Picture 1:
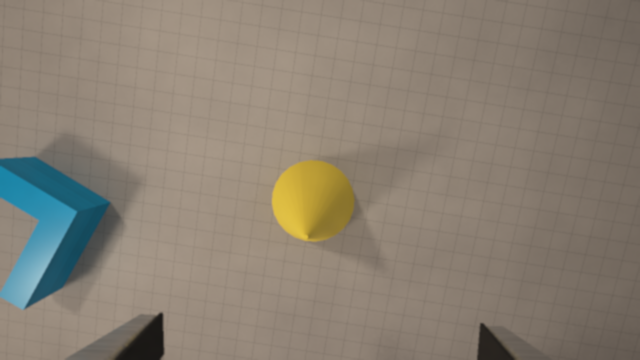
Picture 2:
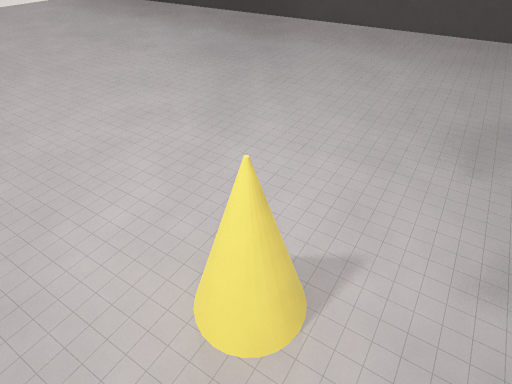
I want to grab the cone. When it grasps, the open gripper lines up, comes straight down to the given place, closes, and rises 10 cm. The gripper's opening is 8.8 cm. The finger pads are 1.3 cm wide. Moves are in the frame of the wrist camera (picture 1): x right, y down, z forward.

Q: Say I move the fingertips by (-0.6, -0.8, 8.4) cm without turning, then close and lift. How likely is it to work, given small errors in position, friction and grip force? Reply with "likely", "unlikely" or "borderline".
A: unlikely
